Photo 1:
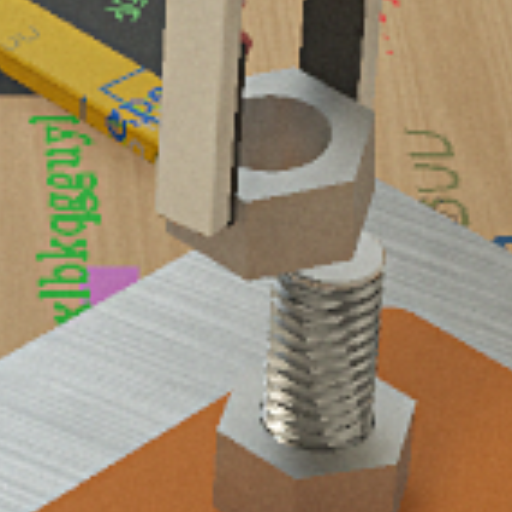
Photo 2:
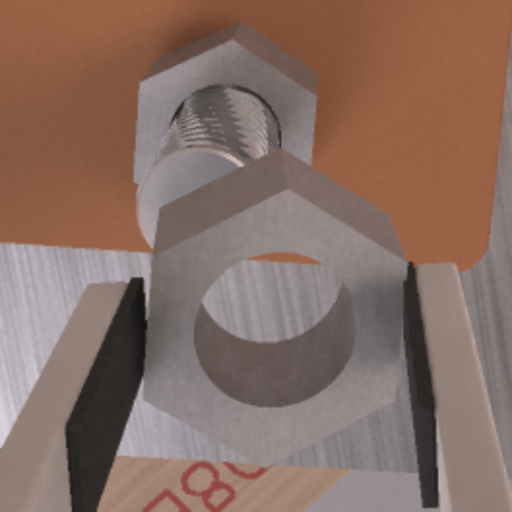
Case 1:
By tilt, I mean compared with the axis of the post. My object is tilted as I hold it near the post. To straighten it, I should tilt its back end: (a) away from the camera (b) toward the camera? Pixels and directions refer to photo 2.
a
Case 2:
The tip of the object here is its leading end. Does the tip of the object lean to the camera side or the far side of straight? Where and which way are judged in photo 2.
It leans to the far side, by 2°.
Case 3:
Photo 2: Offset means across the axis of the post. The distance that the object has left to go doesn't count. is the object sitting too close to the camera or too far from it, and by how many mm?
too far from the camera, 1.8 mm
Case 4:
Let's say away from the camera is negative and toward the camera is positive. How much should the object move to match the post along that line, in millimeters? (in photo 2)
+1.8 mm
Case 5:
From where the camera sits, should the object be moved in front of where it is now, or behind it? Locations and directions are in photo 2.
in front
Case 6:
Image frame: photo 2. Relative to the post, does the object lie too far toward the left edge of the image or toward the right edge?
It lies too far toward the right edge.
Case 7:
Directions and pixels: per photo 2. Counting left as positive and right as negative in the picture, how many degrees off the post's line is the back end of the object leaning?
-6°
